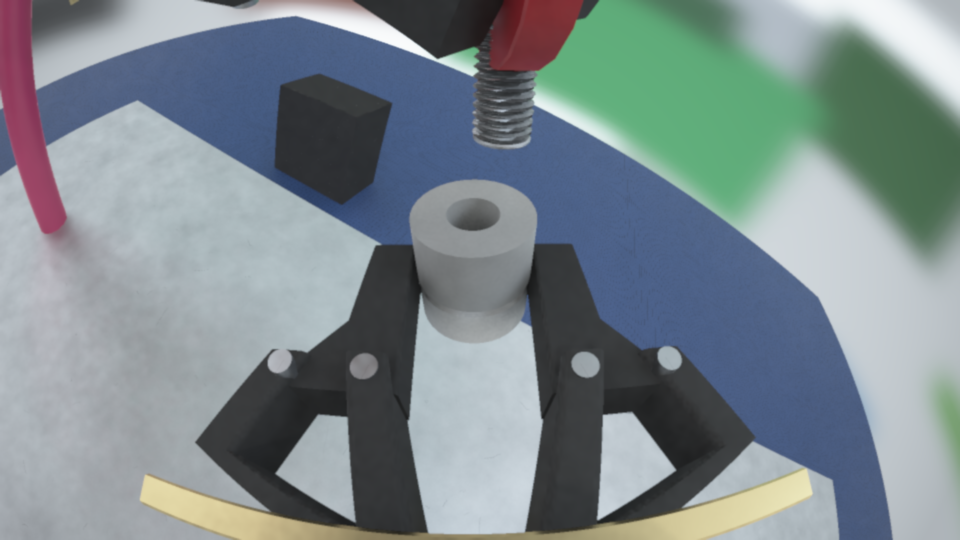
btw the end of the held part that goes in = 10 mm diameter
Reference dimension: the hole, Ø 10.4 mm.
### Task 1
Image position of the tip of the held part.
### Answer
[501, 138]

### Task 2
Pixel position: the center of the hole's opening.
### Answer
[473, 213]

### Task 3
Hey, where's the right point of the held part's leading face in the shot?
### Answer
[530, 140]

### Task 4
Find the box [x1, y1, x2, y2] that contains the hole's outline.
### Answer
[445, 198, 500, 230]

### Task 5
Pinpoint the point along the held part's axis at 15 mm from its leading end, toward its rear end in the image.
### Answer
[506, 50]

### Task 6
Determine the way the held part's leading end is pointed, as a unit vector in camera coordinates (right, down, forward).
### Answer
[-0.03, 0.74, 0.67]

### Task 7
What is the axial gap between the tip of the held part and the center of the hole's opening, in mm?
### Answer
16

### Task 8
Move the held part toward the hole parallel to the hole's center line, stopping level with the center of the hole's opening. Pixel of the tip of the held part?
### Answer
[498, 212]

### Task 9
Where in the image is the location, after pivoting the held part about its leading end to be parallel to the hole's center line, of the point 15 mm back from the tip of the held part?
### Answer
[504, 51]

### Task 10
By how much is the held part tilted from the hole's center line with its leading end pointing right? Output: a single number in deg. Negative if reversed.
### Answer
-2

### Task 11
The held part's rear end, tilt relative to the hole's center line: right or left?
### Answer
Right

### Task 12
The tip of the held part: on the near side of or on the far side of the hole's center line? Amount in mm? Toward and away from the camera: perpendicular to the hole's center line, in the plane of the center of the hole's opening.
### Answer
0 mm

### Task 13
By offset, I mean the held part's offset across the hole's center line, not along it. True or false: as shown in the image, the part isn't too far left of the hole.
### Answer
True

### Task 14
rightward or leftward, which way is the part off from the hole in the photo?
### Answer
rightward

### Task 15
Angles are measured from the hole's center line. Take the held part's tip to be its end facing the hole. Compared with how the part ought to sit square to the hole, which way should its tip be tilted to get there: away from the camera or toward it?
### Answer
Away from the camera

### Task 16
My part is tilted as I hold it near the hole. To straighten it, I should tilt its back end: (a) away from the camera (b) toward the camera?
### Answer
b
